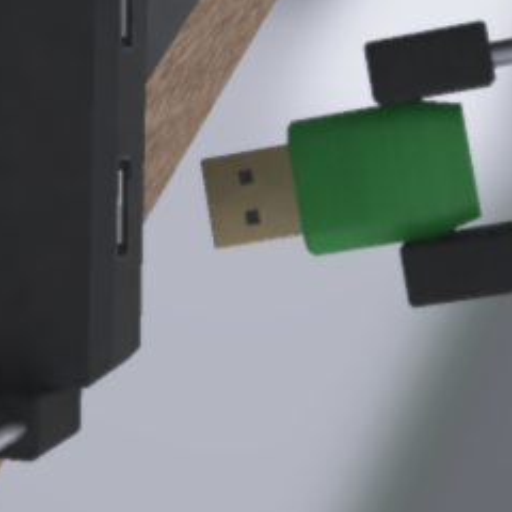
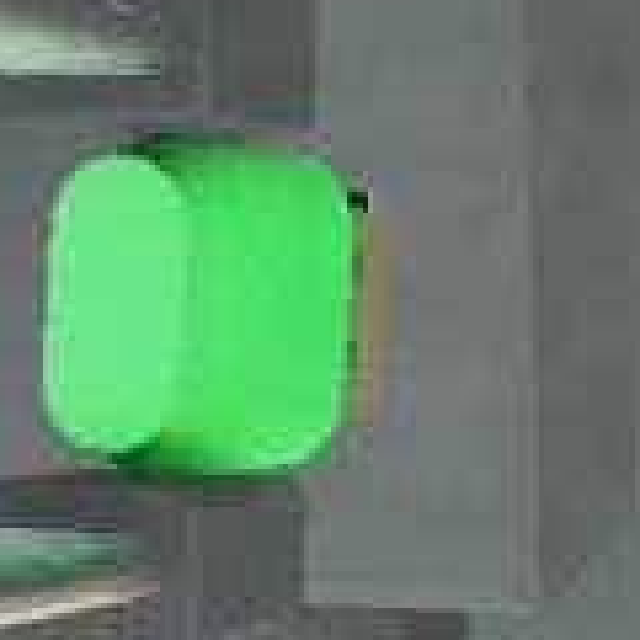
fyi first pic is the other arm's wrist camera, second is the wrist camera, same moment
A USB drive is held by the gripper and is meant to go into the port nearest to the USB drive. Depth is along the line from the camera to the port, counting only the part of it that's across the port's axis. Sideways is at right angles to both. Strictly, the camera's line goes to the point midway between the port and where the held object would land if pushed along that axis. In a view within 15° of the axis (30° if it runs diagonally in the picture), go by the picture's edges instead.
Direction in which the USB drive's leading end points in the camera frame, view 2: [0.22, -0.03, 0.97]
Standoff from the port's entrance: 11 mm
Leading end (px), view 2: (350, 311)
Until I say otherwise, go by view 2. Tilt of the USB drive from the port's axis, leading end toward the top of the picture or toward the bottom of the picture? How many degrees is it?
Down, 10.2°
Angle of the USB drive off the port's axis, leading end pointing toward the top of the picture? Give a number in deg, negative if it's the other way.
-10.2
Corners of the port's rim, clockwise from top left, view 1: (119, 160), (129, 159), (127, 253), (117, 257)
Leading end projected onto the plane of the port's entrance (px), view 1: (133, 201)
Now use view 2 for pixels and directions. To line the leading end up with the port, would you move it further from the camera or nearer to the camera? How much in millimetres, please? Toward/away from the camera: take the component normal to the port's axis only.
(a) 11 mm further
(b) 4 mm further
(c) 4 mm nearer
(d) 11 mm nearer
b
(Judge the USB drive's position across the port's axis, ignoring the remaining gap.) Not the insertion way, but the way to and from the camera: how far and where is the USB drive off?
4 mm too close to the camera
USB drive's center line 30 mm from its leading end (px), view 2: (150, 305)
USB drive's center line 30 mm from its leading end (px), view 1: (436, 165)
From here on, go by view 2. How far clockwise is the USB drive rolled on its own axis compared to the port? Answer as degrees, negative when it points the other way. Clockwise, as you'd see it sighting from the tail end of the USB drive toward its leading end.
2.4
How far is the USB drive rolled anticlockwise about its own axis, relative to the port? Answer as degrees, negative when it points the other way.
-2.4
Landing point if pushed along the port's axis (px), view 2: (404, 280)
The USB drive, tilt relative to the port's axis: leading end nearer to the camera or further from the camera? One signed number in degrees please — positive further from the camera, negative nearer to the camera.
5.2
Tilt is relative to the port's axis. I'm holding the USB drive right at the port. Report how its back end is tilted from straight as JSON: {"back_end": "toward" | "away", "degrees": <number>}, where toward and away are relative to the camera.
{"back_end": "toward", "degrees": 5.2}
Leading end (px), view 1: (210, 204)
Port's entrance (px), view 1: (123, 207)
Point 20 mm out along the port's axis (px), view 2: (220, 347)
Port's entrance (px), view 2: (336, 286)
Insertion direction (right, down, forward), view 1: [-0.98, -0.03, 0.18]
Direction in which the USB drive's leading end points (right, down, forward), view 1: [-0.97, 0.17, 0.18]
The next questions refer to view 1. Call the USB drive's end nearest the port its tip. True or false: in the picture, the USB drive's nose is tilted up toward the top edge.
False
